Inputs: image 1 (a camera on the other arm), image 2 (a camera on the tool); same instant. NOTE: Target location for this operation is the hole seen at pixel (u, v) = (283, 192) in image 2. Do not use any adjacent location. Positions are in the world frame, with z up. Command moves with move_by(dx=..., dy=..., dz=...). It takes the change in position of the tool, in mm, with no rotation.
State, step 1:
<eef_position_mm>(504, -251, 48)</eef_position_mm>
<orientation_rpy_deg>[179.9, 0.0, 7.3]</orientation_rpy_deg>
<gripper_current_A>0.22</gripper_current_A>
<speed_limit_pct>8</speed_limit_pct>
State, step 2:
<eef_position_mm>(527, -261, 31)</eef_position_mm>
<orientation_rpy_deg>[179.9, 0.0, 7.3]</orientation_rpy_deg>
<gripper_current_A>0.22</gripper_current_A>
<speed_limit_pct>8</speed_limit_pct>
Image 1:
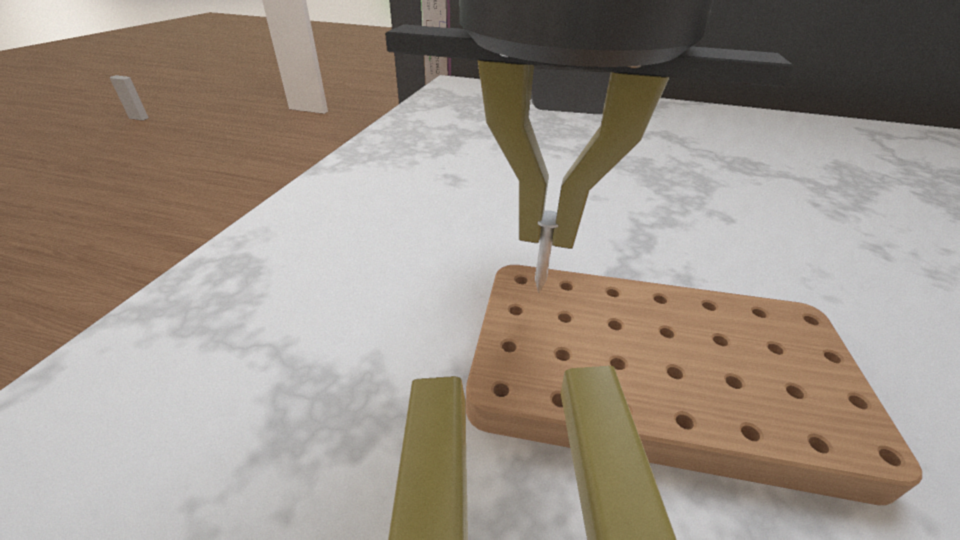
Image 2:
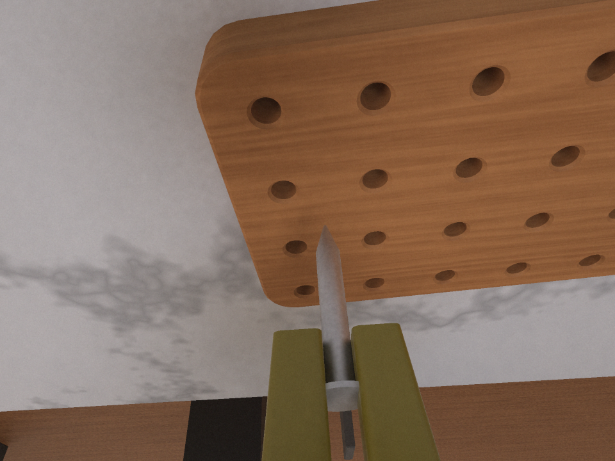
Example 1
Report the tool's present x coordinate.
527
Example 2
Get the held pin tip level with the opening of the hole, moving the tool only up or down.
move_by(dx=0, dy=0, dz=-12)
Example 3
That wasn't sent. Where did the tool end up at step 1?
(504, -251, 48)
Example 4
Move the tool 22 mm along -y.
move_by(dx=0, dy=-22, dz=0)
